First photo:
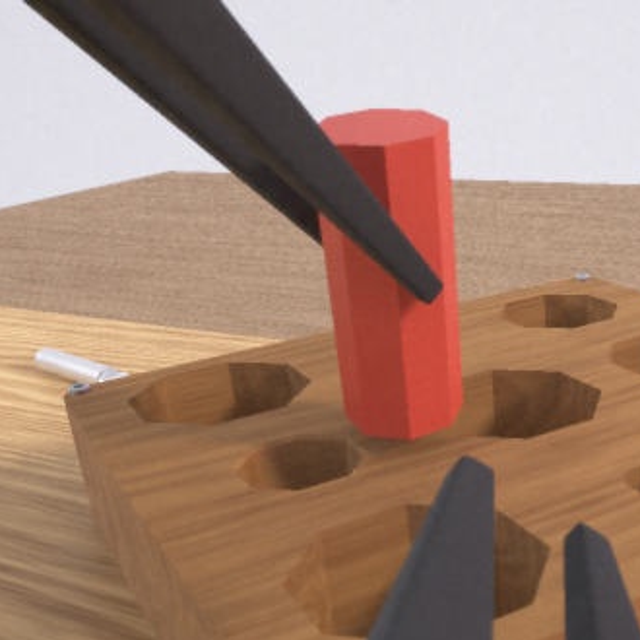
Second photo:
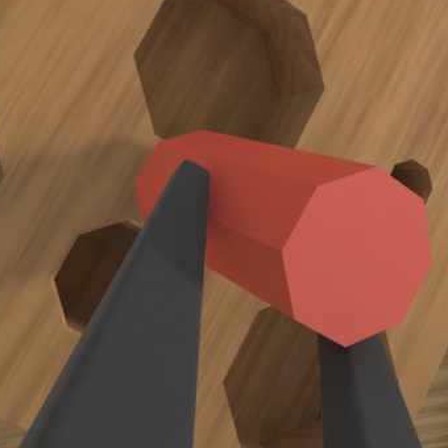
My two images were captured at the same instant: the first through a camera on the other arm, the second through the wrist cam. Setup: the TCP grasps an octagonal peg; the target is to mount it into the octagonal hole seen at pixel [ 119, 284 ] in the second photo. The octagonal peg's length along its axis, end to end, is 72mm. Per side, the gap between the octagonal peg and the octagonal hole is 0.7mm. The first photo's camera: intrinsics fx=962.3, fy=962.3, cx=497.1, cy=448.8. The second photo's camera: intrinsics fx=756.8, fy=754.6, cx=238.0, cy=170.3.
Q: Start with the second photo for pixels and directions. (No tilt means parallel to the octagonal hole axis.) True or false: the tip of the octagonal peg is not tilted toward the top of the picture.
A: False

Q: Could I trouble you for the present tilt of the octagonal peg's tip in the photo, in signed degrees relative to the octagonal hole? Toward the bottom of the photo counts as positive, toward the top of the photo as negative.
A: -5°

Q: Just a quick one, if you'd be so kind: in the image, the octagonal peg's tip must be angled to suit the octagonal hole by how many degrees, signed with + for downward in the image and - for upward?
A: +5°

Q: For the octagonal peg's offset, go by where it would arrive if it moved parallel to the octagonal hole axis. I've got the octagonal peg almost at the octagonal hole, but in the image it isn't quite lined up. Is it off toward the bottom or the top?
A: top

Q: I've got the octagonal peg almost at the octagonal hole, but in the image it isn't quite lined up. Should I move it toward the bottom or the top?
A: bottom

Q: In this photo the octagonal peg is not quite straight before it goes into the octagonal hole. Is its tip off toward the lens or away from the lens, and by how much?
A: Toward the lens, 8°

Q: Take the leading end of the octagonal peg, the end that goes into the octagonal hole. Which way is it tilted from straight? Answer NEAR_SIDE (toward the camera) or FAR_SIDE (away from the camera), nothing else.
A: NEAR_SIDE

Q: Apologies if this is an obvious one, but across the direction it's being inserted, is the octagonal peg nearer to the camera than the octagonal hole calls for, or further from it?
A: further

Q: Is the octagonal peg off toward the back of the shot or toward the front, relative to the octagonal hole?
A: Toward the back

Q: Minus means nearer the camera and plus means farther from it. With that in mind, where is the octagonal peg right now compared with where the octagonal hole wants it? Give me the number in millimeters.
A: +8.0 mm
